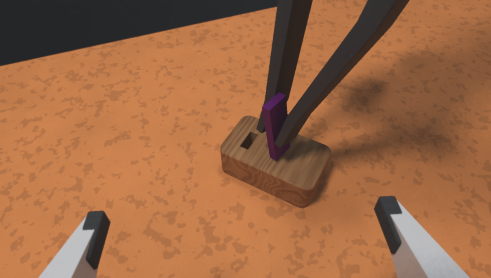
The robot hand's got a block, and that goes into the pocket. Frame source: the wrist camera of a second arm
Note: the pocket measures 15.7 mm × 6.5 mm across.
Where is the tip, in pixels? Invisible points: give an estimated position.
(280, 152)
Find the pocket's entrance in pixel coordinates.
(249, 140)
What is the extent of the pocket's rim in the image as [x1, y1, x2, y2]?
[239, 131, 258, 149]
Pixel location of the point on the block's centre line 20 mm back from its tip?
(277, 133)
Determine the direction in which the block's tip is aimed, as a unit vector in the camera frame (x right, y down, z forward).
[0.16, 0.64, 0.75]
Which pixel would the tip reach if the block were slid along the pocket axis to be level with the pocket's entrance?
(279, 154)
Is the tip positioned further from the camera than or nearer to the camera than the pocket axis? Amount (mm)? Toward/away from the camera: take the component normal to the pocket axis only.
10.9 mm nearer
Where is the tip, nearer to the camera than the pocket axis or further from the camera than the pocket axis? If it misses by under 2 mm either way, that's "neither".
Nearer
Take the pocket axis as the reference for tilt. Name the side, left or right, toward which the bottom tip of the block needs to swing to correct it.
left
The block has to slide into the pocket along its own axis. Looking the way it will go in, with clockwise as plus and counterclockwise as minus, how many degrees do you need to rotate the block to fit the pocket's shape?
-14°
